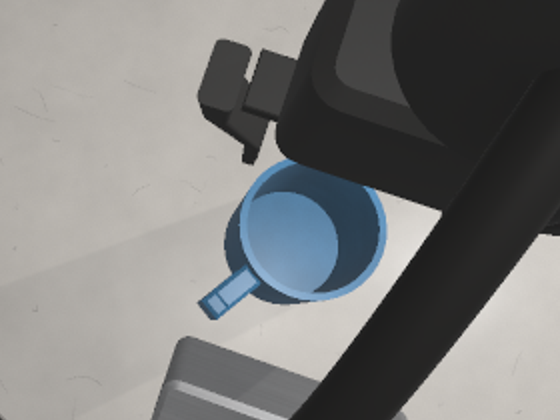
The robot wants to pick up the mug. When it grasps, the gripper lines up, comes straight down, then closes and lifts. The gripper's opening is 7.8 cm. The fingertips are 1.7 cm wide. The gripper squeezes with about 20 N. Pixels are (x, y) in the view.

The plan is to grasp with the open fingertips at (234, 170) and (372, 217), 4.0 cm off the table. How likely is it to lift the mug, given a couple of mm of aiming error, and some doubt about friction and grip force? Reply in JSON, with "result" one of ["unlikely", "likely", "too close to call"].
{"result": "too close to call"}
